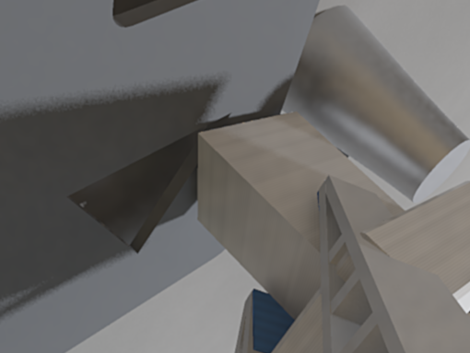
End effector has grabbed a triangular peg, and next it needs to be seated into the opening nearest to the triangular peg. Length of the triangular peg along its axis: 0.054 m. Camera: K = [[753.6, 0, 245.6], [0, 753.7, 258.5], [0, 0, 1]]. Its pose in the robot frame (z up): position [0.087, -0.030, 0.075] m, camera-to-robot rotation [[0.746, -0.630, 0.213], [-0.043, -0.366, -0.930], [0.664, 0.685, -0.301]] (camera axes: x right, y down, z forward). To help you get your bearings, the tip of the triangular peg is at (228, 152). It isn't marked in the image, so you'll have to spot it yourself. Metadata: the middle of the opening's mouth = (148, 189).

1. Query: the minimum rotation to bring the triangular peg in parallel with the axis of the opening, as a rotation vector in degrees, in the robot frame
[0, 0, 0]
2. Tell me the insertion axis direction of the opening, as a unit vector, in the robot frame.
[0.00, 0.00, -1.00]
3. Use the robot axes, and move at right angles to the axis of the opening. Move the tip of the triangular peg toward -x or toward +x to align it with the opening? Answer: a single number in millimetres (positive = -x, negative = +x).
+18
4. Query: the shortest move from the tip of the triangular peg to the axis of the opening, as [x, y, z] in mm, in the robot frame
[-18.3, 6.5, 0.0]
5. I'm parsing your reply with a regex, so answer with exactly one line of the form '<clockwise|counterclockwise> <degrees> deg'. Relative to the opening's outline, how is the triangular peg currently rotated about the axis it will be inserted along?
clockwise 18 deg
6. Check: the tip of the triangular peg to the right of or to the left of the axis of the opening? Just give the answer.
Right
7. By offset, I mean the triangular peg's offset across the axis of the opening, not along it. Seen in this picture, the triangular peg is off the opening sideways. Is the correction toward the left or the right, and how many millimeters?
Toward the left, 16 mm
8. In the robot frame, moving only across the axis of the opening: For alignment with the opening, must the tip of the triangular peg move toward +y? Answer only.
Yes
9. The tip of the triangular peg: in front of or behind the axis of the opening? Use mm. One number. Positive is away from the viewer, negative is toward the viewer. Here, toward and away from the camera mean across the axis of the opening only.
+11
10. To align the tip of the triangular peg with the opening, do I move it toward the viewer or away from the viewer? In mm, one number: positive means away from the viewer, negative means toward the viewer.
-11
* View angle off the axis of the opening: 64°
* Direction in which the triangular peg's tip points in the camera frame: [-0.66, -0.68, 0.30]
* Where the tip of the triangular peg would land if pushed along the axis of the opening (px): (224, 148)
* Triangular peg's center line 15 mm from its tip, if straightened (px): (278, 202)
